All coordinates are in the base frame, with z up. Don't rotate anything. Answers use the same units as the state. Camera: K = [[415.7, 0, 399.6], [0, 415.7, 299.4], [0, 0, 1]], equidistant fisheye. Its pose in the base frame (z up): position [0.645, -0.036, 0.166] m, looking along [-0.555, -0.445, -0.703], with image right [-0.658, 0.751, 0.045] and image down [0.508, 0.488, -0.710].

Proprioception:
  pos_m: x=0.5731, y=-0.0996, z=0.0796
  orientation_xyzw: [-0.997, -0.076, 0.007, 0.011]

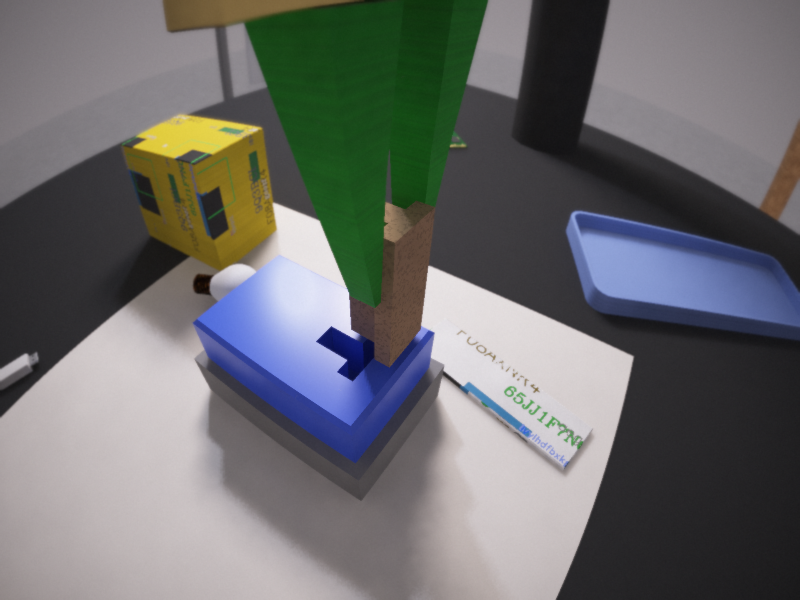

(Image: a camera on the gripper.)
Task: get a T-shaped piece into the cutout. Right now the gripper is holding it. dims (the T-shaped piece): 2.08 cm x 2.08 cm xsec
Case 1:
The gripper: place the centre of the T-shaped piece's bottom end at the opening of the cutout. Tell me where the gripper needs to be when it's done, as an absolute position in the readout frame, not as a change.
x=0.5841, y=-0.1063, z=0.0769
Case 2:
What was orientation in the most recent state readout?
[-0.997, -0.076, 0.007, 0.011]
